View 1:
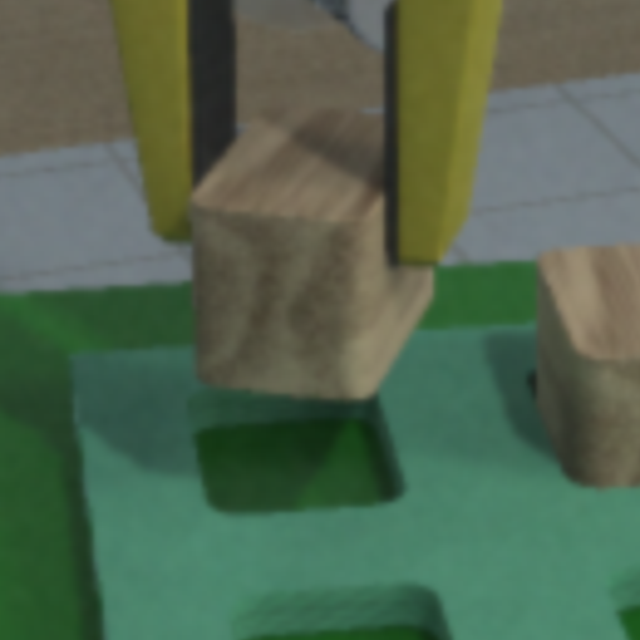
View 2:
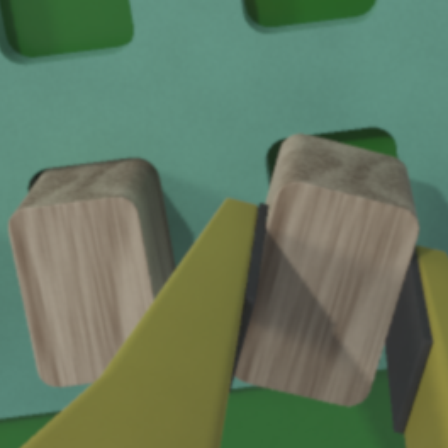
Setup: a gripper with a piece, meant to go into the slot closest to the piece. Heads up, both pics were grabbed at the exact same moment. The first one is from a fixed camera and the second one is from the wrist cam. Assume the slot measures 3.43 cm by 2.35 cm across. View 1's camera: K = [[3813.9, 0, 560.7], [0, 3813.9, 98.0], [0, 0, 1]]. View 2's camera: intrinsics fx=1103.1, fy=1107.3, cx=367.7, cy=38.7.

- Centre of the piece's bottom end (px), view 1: [316, 336]
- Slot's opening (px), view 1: [294, 444]
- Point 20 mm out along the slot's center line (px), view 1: [291, 291]
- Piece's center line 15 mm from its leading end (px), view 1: [314, 218]
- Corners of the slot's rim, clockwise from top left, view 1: [183, 389], [373, 376], [411, 503], [209, 517]
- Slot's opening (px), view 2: [340, 223]
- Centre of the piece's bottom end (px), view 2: [323, 235]
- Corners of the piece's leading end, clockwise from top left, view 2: [286, 128], [413, 161], [359, 337], [236, 307]
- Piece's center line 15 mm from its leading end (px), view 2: [323, 275]
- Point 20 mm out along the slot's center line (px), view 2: [341, 271]
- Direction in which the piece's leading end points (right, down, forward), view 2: [-0.04, -0.22, 0.97]
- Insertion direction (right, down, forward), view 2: [-0.04, -0.22, 0.97]
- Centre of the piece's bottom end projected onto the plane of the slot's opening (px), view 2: [324, 199]
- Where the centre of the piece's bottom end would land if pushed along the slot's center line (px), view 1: [318, 461]
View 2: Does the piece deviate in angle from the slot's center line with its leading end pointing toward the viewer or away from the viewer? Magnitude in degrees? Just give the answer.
0.0°
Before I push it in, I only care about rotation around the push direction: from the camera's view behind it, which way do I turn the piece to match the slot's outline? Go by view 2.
Counterclockwise
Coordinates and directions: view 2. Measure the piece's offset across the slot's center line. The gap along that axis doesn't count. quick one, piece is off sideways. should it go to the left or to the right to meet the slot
to the right
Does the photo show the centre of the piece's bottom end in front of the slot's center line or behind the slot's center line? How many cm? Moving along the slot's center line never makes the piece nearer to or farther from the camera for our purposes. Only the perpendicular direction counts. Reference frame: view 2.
0.5 cm in front
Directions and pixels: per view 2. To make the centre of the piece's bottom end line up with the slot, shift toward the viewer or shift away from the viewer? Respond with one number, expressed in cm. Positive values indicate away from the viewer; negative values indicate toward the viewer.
+0.5
